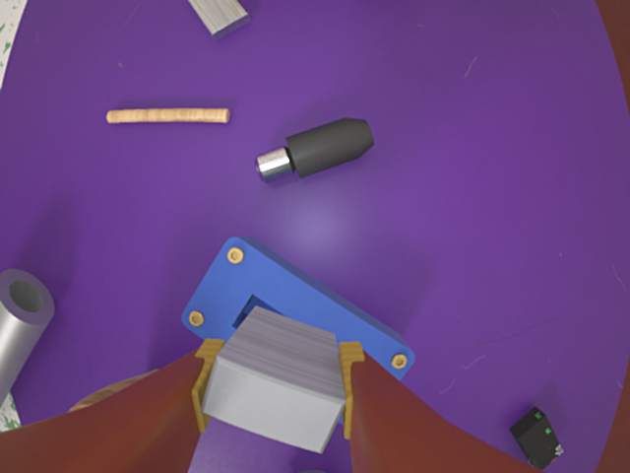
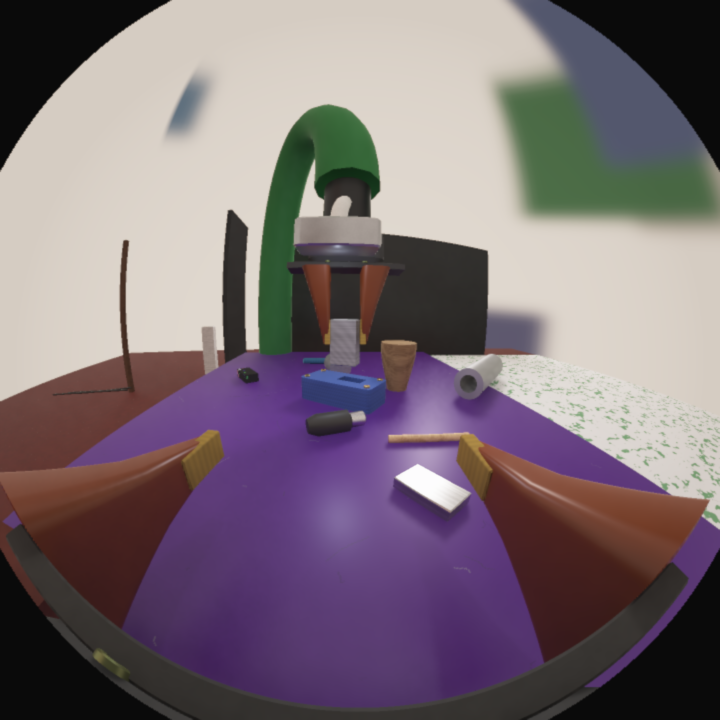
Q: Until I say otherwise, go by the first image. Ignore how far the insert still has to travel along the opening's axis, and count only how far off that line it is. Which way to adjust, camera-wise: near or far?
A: Far.
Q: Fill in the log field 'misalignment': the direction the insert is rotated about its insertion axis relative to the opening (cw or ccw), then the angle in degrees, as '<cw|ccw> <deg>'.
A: ccw 14
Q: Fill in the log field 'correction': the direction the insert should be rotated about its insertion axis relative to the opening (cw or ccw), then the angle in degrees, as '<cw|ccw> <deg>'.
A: cw 14
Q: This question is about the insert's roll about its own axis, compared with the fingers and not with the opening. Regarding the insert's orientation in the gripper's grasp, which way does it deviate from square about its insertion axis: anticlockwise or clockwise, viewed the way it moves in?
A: Clockwise
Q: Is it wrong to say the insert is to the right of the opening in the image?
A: No
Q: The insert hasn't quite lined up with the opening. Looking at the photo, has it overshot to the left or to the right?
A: It has overshot to the right.
